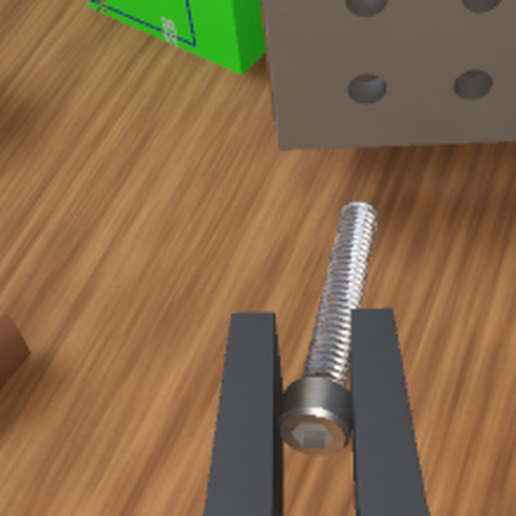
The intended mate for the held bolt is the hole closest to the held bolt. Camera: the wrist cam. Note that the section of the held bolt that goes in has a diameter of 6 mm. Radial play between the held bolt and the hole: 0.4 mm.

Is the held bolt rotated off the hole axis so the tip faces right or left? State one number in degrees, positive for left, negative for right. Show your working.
Tip at (359, 215)
30 mm back along its center line: (329, 355)
If it were straight, that would be at (368, 379)
The difference has a component of 36.8 px left
At about 7.42 px/mm, that's 36.8 / 7.42 = 5.0 mm
Its tail end leans asin(5.0 / 30) = 10° that way, so its tip points right
Answer: -10
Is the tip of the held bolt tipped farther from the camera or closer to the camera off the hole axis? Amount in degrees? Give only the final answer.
Farther, 10°
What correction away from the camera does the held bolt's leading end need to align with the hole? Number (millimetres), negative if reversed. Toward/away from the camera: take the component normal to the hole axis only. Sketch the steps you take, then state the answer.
Tip at (359, 215), hole at (367, 89)
Gap along the axis ≈ 31.6 mm
Pushed straight in, it lands at (352, 79)
Its miss has a component of 11.0 px closer to the camera
Scale that way ≈ 4.49 px/mm
Offset = 11.0 / 4.49 = 2.4 mm
Answer: 2.4
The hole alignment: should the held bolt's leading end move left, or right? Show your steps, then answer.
Tip at (359, 215), hole at (367, 89)
Gap along the axis ≈ 31.6 mm
Pushed straight in, it lands at (352, 79)
Its miss has a component of 14.4 px left
Scale that way ≈ 5.76 px/mm
Offset = 14.4 / 5.76 = 2.5 mm
Answer: Right
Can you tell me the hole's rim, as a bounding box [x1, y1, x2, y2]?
[347, 73, 386, 104]
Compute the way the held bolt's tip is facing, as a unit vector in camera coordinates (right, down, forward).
[0.14, -0.69, 0.71]
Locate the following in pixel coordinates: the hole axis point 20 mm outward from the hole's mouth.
(372, 171)
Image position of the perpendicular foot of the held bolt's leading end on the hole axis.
(376, 225)
